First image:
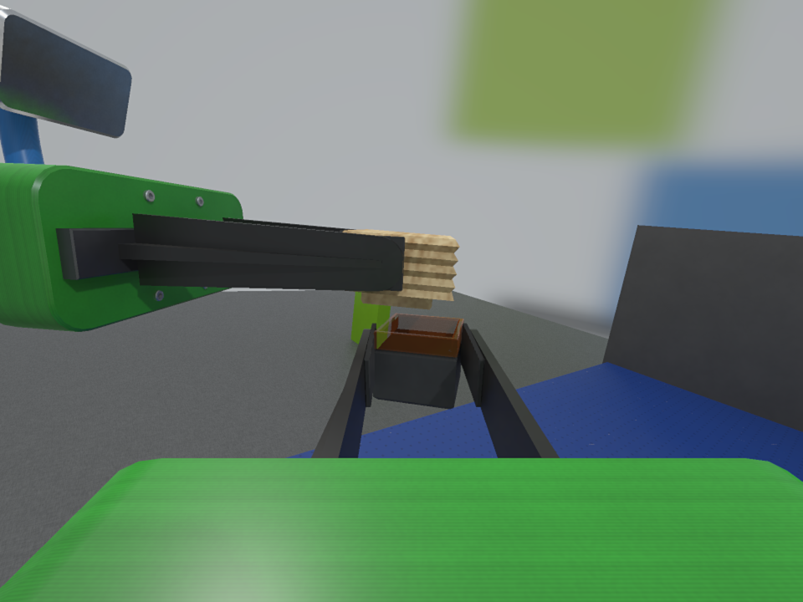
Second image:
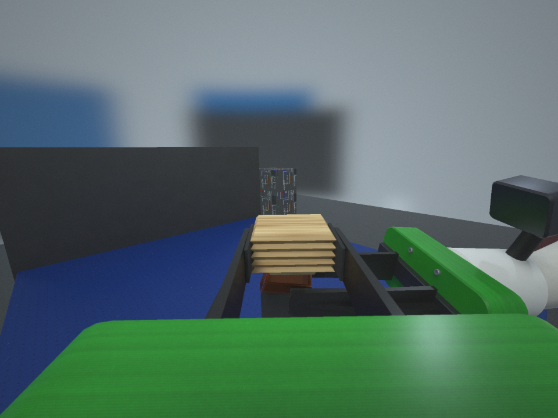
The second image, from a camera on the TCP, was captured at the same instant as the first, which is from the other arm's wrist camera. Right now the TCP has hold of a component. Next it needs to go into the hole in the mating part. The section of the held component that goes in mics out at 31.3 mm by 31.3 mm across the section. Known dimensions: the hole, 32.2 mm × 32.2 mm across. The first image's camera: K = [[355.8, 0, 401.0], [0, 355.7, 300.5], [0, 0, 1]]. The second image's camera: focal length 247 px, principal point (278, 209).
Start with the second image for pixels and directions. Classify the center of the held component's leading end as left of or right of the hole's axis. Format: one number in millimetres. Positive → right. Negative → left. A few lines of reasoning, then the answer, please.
Leading end at (291, 264), hole at (288, 270)
Gap along the axis ≈ 12.3 mm
Pushed straight in, it lands at (291, 278)
Its miss has a component of 2.9 px right
Scale that way ≈ 1.29 px/mm
Offset = 2.9 / 1.29 = 2.2 mm
=> +2.2

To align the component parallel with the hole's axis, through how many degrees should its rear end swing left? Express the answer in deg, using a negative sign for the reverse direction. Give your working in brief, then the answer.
Leading end at (291, 264)
30 mm back along its center line: (291, 225)
If it were straight, that would be at (290, 226)
The difference has a component of 0.2 px right
At about 1.43 px/mm, that's 0.2 / 1.43 = 0.1 mm
Its rear end leans asin(0.1 / 30) = 0° that way
=> 0

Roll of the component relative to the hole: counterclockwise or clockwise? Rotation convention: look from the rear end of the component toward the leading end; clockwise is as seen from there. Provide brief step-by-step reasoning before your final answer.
Across its leading end, its midline runs from (270, 264) to (311, 263)
Matched to the hole, that would run from (271, 263) to (311, 265)
So it's rolled about 8° counterclockwise
=> counterclockwise

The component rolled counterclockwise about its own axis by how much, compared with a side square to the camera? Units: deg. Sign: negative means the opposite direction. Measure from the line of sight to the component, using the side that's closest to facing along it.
+3

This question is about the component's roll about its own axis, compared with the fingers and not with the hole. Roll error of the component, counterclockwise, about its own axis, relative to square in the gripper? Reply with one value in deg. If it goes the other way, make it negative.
0

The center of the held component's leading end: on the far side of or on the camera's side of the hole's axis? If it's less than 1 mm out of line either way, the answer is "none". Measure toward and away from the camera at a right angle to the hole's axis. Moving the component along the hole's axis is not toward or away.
camera's side

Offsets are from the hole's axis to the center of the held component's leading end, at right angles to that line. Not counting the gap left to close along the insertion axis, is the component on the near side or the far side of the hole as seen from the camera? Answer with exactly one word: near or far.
near

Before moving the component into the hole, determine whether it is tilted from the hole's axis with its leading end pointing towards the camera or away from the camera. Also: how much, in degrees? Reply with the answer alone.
towards, 3°

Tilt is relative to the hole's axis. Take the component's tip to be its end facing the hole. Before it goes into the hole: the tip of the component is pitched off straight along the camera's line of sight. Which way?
Toward the lens

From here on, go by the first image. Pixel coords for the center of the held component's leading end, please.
(399, 299)

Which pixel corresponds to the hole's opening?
(422, 324)

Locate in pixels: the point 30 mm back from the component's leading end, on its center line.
(404, 236)

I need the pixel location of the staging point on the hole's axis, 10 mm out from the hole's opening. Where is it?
(423, 304)

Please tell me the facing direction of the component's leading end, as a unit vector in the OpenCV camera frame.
[-0.08, 0.97, 0.21]

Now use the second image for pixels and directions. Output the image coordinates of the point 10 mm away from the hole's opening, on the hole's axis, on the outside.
(288, 259)

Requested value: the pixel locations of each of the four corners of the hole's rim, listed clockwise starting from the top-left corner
(271, 258), (309, 260), (307, 283), (264, 280)

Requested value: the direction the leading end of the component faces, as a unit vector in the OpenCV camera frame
[0.01, 0.96, 0.27]

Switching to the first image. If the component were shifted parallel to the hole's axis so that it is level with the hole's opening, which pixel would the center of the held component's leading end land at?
(398, 324)
